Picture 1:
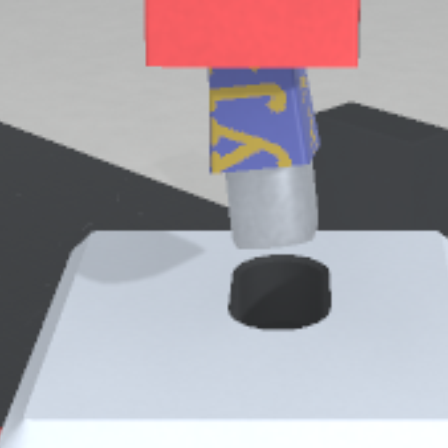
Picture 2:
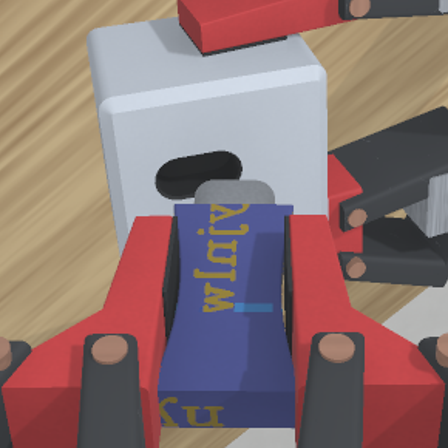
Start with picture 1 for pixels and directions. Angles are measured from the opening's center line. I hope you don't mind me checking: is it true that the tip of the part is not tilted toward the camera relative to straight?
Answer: No
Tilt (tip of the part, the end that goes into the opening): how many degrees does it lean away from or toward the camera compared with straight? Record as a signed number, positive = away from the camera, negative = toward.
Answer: -15.1°
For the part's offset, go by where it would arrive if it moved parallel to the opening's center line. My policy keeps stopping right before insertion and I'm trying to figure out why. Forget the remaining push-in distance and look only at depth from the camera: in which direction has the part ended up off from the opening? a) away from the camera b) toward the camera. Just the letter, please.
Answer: b
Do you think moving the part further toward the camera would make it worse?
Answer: Yes
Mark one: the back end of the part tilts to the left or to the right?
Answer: left
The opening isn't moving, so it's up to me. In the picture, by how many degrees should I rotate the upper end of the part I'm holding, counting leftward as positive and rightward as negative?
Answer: -5.4°
